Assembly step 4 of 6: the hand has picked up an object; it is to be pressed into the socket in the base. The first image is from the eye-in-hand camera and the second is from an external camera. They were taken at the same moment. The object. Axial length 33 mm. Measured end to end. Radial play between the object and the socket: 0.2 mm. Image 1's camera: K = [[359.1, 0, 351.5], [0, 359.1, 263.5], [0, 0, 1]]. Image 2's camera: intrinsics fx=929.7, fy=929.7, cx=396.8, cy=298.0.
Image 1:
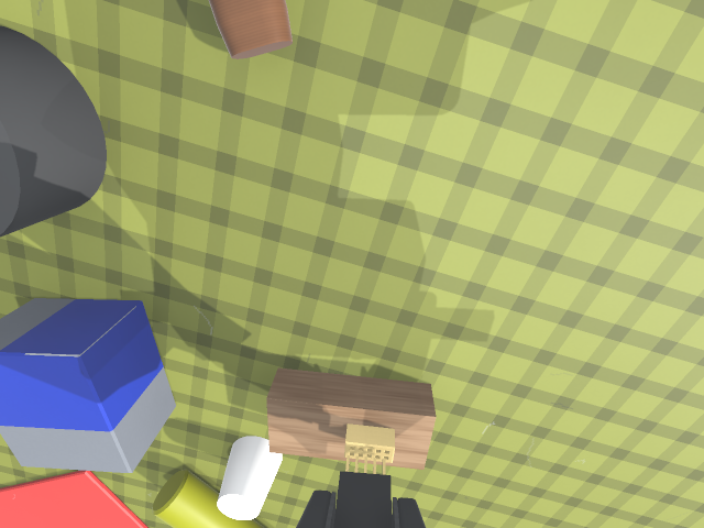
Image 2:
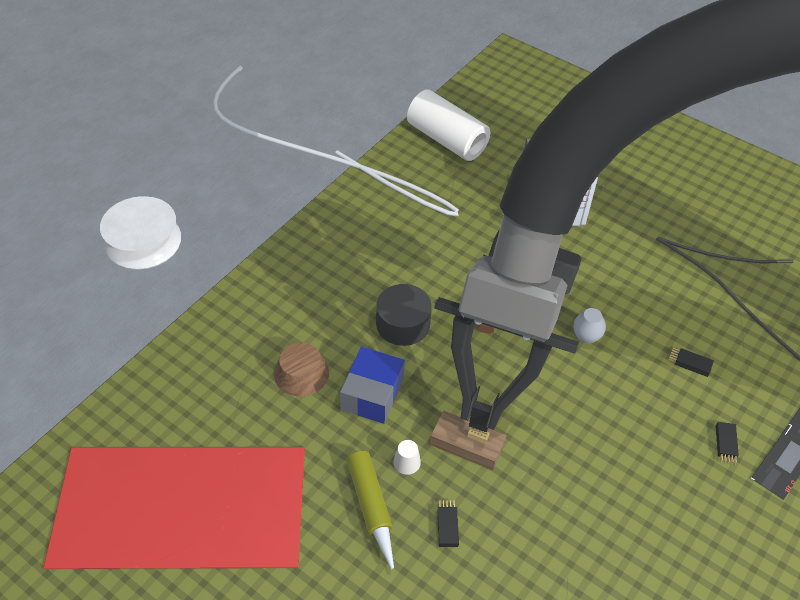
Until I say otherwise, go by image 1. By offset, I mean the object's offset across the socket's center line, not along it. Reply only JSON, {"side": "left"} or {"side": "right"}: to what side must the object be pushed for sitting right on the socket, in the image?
{"side": "right"}

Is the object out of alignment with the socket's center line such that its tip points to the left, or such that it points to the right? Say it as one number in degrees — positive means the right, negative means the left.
0.0
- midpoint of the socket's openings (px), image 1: (369, 453)
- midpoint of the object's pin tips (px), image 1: (365, 460)
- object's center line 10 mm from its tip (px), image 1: (364, 495)
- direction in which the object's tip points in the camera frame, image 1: [0.08, -0.44, 0.90]
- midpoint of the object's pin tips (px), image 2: (478, 430)
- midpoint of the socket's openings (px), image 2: (478, 432)
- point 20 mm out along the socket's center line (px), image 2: (481, 418)
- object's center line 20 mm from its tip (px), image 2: (480, 416)
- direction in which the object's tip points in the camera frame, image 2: [-0.02, 0.62, 0.78]
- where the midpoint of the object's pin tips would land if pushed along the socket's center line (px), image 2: (477, 431)
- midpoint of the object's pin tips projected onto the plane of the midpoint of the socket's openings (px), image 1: (366, 453)

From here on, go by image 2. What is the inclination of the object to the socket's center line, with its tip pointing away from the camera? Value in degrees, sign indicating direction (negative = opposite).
0.0
